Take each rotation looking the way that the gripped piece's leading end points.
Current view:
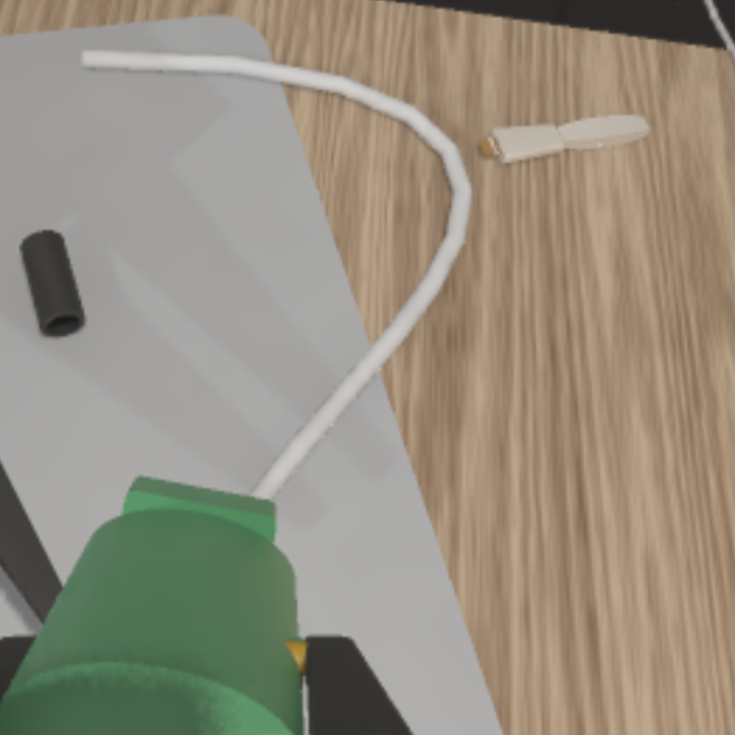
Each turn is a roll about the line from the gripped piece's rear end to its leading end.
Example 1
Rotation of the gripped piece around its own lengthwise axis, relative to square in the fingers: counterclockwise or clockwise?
clockwise
